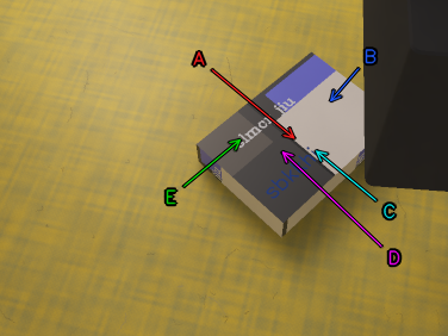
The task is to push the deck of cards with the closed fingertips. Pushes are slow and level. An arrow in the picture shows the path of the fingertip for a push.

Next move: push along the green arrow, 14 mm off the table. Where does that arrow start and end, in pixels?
From (183, 186) to (239, 140)

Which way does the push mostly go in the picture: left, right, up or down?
right

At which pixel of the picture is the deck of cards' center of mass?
(297, 139)

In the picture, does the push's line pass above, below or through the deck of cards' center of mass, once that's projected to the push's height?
Above it

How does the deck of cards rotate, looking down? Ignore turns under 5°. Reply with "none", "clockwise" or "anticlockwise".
clockwise
